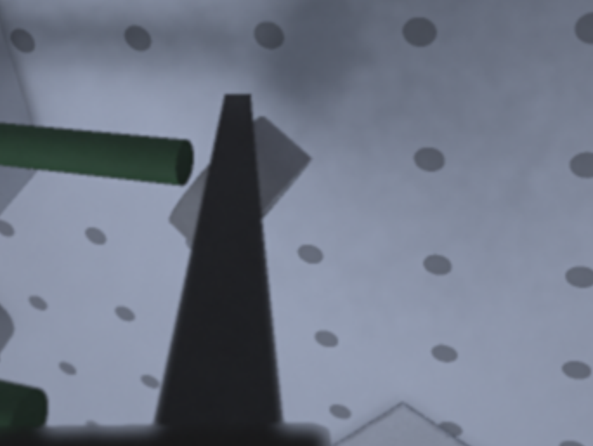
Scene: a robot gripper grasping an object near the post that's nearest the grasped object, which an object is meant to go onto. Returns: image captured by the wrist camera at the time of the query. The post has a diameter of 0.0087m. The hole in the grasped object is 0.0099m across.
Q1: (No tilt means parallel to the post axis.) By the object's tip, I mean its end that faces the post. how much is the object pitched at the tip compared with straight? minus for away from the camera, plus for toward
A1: +11.4°
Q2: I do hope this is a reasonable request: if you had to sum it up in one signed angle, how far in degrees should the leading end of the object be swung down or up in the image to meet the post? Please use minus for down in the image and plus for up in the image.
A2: -35.8°
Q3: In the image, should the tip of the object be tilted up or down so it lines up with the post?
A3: down
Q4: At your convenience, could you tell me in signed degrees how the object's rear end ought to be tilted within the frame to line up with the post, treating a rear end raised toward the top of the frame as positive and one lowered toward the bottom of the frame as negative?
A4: +35.8°
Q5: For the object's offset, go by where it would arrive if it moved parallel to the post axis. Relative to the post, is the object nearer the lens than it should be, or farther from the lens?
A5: Nearer
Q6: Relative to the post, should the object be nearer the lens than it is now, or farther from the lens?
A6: Farther
